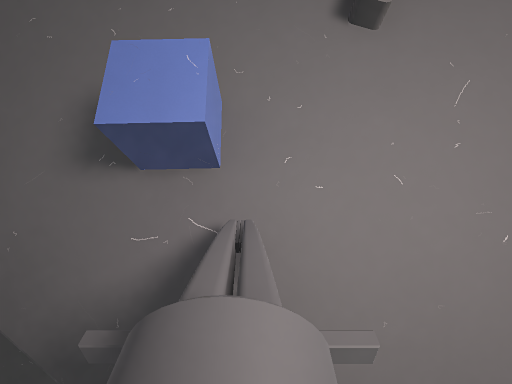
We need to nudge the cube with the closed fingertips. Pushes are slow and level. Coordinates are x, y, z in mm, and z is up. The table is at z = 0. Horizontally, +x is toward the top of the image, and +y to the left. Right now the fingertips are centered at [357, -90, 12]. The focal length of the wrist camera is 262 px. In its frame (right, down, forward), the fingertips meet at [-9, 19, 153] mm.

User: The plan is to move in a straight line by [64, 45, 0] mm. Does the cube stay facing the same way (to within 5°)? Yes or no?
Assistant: Yes

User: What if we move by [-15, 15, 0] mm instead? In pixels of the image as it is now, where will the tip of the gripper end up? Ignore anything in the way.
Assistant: [213, 251]

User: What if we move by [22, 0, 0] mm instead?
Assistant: [241, 189]

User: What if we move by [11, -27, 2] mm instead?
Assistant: [287, 205]

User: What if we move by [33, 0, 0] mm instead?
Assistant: [242, 172]
